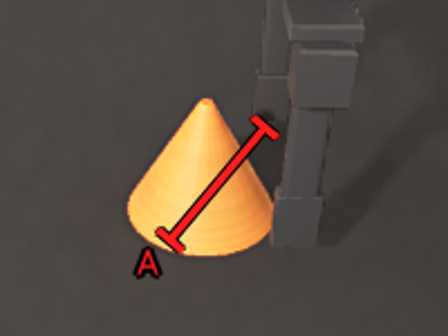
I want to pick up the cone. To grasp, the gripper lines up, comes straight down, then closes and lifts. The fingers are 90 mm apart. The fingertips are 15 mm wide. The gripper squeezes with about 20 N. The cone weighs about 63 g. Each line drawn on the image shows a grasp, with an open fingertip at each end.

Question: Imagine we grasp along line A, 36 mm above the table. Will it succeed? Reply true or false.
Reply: false
